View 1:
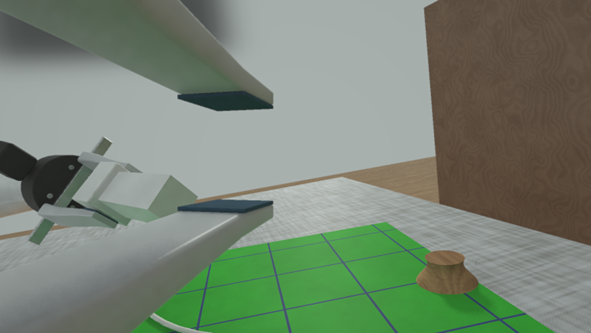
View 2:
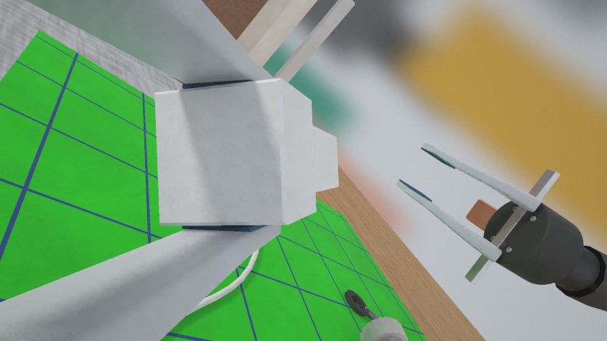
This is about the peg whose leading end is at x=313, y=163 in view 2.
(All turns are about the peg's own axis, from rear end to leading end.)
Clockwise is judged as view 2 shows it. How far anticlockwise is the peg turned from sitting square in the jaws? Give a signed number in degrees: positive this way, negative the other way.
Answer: 3
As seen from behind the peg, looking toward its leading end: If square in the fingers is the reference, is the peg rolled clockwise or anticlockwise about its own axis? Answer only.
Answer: Anticlockwise
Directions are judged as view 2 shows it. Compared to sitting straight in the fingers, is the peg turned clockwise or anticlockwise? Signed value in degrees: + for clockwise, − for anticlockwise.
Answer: -3
